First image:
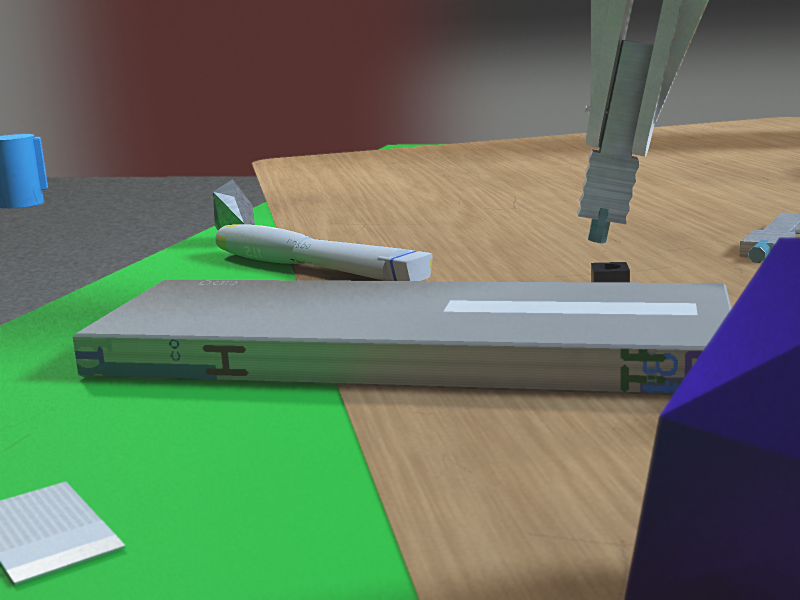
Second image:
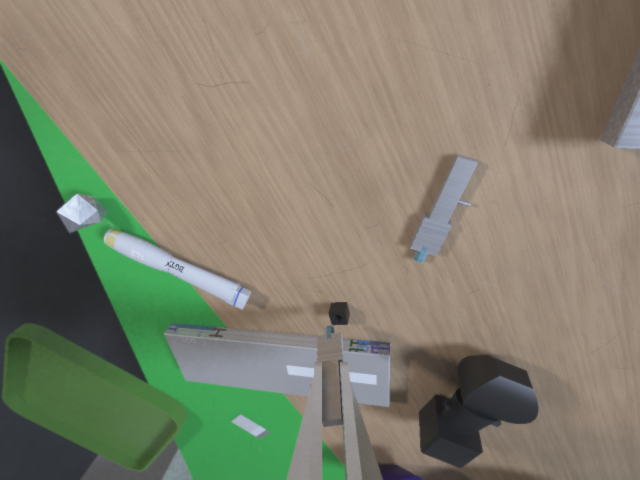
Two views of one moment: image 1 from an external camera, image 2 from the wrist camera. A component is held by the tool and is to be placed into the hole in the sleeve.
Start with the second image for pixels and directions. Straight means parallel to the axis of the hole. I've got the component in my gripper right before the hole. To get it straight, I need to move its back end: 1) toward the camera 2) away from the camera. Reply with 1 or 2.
2
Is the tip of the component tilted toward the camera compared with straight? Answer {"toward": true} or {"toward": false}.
{"toward": false}
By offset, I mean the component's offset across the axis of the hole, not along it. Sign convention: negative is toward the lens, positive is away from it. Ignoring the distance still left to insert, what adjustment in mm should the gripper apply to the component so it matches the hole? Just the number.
-1.2
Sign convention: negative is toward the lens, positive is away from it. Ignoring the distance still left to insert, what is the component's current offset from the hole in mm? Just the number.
1.2
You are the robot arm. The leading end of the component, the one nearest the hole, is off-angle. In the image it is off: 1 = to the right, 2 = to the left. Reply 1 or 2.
2
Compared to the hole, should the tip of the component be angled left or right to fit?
Right.
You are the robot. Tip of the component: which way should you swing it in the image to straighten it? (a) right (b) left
a
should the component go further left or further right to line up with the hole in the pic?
further right
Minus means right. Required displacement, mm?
-3.1 mm
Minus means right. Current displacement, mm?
3.1 mm
